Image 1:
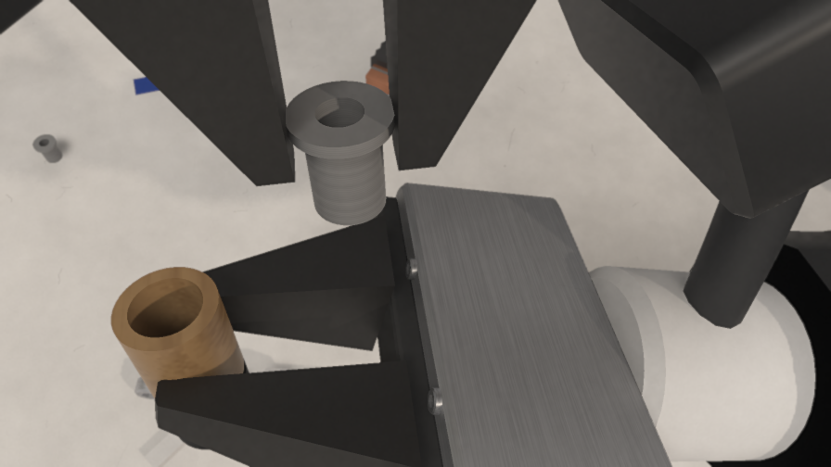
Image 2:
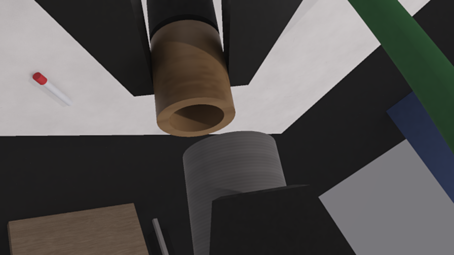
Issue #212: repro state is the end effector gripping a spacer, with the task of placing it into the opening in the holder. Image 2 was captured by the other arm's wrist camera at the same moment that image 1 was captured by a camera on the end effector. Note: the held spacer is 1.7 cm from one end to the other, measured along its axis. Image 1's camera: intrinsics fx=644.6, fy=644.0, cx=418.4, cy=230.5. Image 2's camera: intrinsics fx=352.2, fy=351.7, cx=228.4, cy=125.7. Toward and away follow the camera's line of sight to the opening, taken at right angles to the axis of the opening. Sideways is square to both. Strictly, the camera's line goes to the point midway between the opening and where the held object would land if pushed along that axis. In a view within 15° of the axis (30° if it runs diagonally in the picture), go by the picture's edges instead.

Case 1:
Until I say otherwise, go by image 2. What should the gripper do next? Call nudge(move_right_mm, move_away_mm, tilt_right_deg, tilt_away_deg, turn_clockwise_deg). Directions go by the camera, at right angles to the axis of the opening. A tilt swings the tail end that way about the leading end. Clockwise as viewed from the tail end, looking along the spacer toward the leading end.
nudge(-4.4, 35.7, 0, 0, 0)
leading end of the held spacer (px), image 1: (350, 199)
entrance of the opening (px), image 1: (165, 306)
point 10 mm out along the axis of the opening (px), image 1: (148, 272)
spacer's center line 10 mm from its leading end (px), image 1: (344, 150)
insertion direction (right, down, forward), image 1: [0.01, 0.68, 0.73]
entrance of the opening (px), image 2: (196, 118)
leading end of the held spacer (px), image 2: (229, 152)
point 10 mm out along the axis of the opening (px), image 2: (202, 156)
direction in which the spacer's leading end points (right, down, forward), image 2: [-0.17, -0.88, 0.45]
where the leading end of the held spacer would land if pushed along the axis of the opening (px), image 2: (202, 4)
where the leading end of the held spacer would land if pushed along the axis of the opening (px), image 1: (361, 295)
